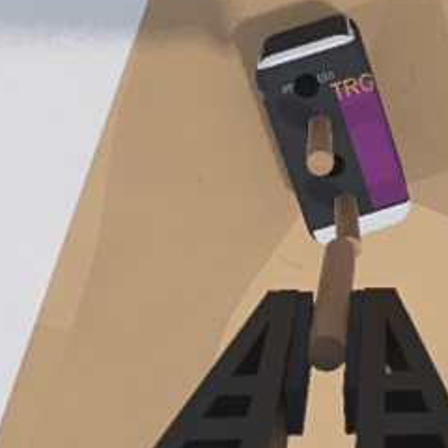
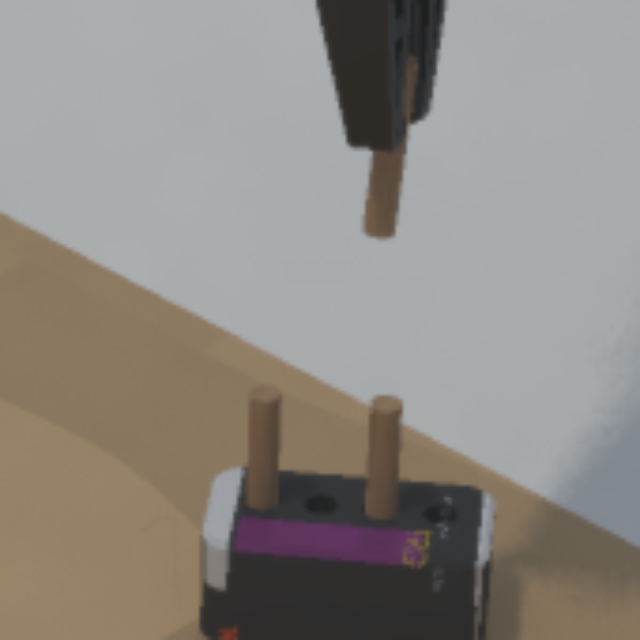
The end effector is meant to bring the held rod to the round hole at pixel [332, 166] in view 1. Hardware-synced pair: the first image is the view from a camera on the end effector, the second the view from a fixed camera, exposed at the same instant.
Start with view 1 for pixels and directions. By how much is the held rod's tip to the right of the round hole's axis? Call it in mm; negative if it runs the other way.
0.6

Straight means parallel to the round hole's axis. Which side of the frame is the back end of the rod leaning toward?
Left

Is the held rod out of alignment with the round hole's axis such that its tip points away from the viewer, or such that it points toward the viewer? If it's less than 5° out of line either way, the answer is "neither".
neither

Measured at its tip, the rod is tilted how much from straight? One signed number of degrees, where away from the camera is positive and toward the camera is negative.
+3°

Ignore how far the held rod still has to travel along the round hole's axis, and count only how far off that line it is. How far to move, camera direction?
7.7 mm away from the camera.

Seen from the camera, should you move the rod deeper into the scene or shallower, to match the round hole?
Deeper
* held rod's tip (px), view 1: (340, 252)
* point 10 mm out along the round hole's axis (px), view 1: (333, 184)
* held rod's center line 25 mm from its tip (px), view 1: (328, 336)
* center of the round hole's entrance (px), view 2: (321, 503)
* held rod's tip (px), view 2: (378, 231)
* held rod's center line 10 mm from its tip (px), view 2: (386, 173)
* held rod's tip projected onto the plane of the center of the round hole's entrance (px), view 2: (364, 515)
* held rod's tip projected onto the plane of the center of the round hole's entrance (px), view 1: (333, 133)

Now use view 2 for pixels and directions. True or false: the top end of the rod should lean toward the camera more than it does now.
True
